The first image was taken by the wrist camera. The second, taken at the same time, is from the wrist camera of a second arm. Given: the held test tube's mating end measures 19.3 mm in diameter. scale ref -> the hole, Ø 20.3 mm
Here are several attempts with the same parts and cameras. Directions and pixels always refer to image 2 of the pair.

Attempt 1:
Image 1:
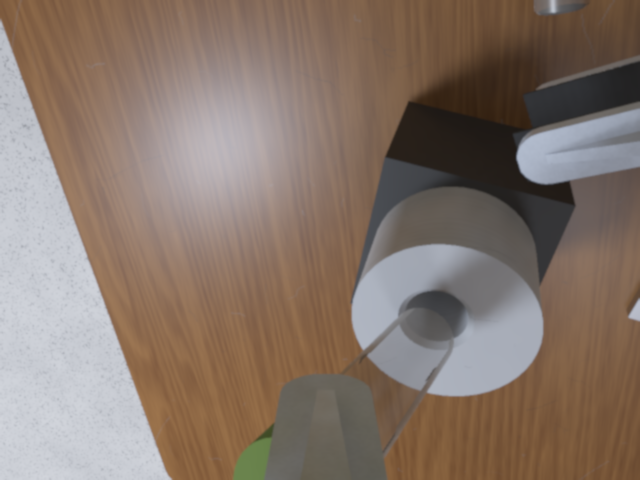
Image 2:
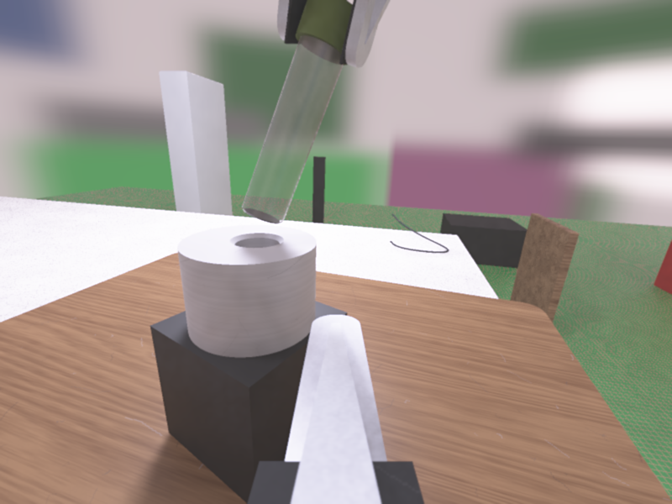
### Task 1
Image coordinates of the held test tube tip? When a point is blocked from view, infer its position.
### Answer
(262, 216)
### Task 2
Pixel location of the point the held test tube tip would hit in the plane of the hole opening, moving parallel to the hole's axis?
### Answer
(263, 238)
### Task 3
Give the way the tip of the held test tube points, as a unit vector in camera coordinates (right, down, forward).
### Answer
[-0.39, 0.89, 0.25]

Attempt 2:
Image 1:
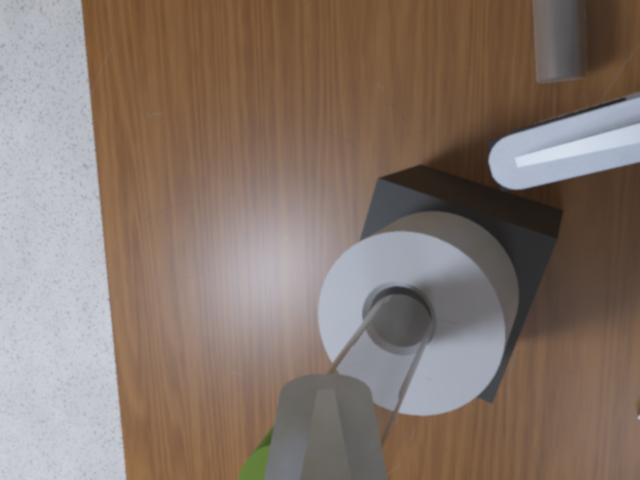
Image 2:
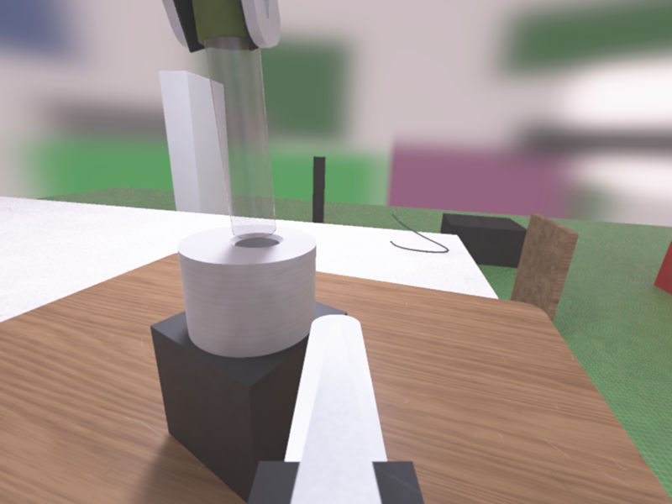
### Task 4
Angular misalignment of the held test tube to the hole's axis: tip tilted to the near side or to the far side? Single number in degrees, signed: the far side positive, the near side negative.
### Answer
+2.5
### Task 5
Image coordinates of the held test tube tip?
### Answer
(254, 232)
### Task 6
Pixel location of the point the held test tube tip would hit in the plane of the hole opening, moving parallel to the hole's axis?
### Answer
(255, 240)
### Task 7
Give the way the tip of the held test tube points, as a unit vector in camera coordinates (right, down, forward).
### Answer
[0.01, 0.93, 0.38]

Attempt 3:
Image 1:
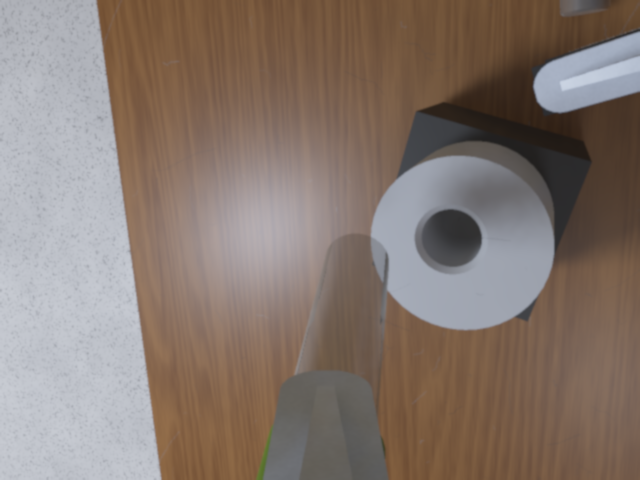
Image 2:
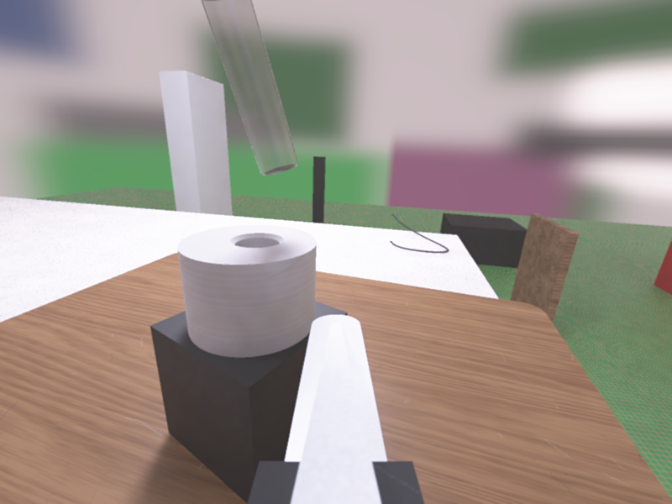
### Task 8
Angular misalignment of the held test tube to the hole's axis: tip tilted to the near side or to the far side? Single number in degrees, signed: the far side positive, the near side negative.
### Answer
+4.1
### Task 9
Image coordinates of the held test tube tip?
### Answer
(280, 169)
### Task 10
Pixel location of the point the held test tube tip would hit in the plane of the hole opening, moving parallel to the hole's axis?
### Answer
(281, 228)
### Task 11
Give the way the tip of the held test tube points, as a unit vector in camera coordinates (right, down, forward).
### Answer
[0.23, 0.87, 0.43]

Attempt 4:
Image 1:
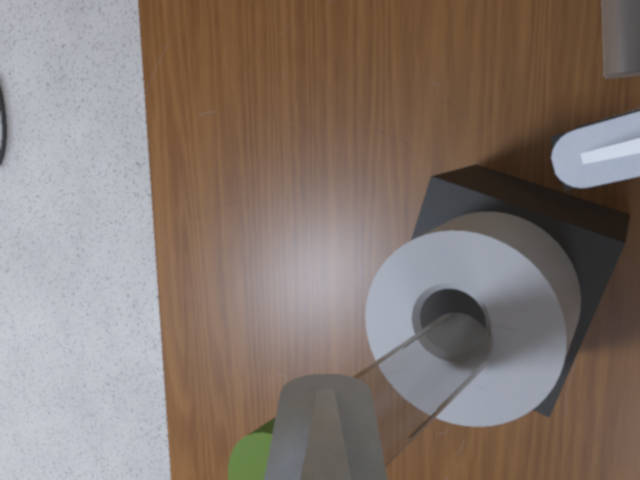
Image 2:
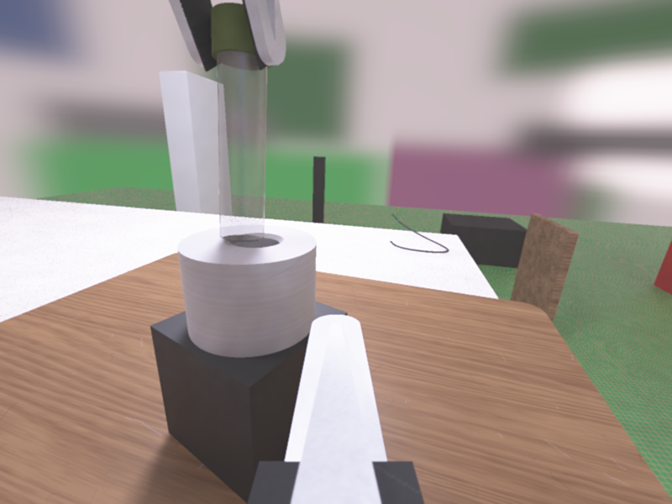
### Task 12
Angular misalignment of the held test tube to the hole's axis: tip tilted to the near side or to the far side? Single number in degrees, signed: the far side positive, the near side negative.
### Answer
-5.1
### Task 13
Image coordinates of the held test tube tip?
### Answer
(242, 238)
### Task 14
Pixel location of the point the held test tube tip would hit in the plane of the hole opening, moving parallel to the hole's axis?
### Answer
(242, 240)
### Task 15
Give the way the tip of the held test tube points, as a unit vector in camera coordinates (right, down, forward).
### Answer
[-0.07, 0.97, 0.23]

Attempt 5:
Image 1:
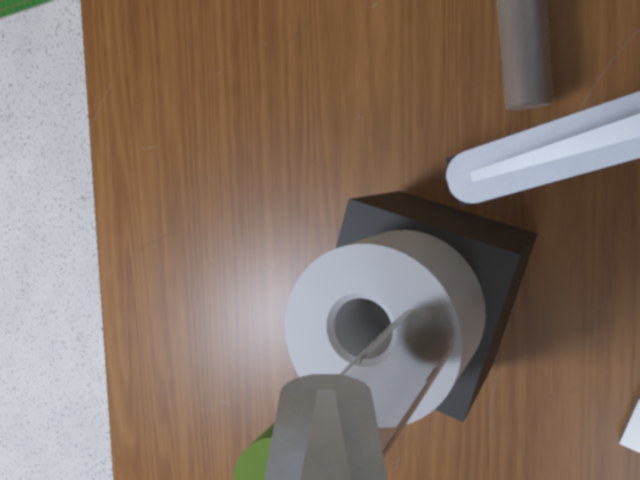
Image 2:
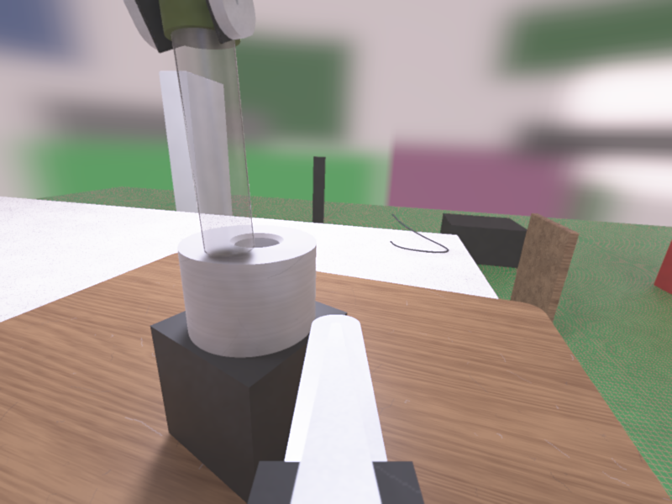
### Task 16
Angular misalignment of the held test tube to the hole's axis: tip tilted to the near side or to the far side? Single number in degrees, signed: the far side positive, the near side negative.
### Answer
-1.9
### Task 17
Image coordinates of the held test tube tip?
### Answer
(230, 250)
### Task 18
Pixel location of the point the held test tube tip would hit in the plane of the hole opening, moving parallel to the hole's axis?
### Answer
(230, 253)
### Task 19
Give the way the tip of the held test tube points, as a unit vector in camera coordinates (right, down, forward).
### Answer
[0.02, 0.95, 0.31]

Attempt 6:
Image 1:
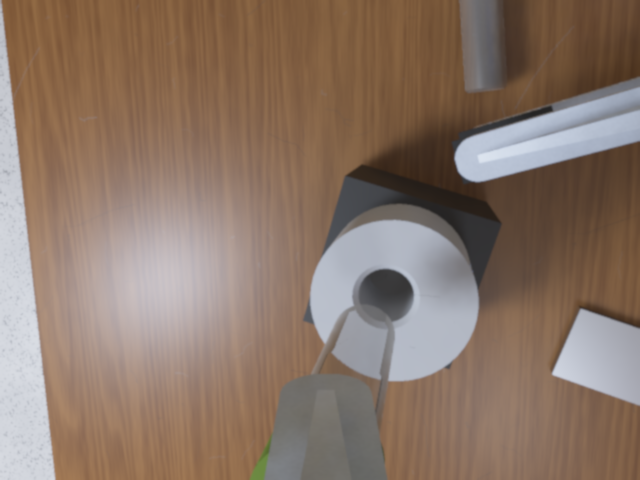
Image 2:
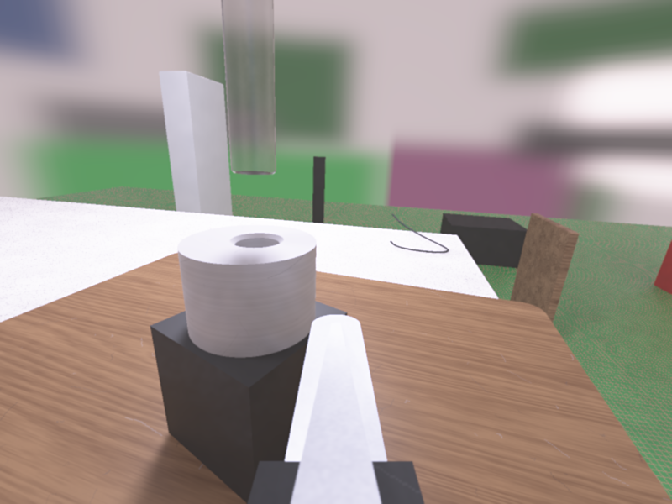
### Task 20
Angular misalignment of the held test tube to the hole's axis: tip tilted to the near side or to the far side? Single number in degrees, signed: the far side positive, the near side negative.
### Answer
+0.3
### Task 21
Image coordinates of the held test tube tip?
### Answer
(253, 172)
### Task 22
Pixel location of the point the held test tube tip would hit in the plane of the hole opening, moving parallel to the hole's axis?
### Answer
(256, 236)
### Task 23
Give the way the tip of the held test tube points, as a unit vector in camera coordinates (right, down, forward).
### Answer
[-0.05, 0.94, 0.33]
